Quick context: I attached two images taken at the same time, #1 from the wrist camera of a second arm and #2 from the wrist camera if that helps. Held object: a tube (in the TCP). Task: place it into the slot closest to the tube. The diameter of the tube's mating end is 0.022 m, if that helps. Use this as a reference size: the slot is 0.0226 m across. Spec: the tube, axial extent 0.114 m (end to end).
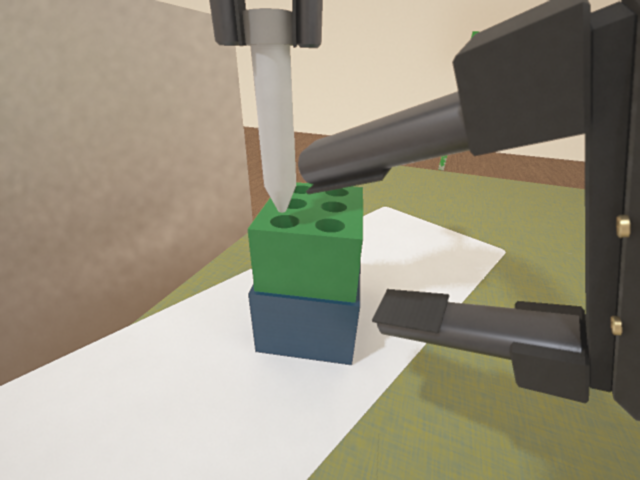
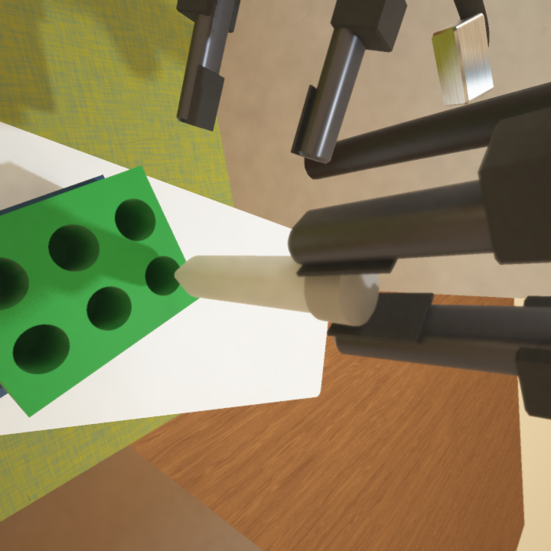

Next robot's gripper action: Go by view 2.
Shift the tube 0.8 mm toward the bottom of the picture and 3.3 mm to the near side. Then slide it straight in.
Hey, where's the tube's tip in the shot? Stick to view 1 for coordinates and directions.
(282, 210)
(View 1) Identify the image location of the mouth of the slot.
(285, 221)
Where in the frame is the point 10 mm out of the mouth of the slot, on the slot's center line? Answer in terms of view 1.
(284, 209)
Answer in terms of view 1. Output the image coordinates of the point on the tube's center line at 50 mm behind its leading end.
(277, 139)
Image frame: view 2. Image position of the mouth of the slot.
(164, 275)
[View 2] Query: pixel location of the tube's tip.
(178, 274)
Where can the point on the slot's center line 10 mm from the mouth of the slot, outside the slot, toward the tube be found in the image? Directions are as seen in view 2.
(173, 276)
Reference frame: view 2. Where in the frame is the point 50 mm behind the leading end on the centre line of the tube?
(237, 279)
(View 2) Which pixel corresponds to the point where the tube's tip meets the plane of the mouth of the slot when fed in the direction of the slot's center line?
(169, 274)
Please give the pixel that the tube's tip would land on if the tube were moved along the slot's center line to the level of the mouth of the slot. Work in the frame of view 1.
(282, 223)
